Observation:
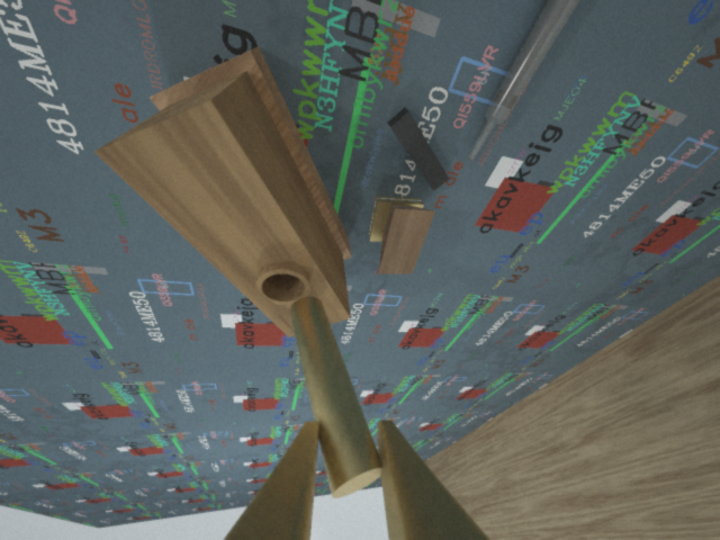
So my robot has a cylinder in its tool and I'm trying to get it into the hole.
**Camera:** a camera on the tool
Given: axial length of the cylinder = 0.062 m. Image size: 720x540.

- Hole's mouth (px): [283, 288]
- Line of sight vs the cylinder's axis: 47 degrees
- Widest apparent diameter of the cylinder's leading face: 34 px
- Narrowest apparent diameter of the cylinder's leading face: 23 px
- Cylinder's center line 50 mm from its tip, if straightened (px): [303, 448]
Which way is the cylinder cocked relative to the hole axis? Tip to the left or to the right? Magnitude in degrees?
Left, 13 degrees
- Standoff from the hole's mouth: 6.2 mm
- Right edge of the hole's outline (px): [304, 289]
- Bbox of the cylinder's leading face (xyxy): [289, 296, 322, 320]
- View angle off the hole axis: 48 degrees
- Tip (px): [306, 308]
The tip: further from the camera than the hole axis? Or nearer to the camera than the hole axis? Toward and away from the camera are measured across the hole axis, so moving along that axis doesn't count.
Further
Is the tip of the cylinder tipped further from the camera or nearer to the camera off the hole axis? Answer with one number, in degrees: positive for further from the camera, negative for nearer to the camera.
+7
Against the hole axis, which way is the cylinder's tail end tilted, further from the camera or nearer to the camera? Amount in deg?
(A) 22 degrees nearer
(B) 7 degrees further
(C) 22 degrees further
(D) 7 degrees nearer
D
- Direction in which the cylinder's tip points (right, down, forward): [-0.37, -0.58, 0.73]
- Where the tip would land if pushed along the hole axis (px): [306, 297]
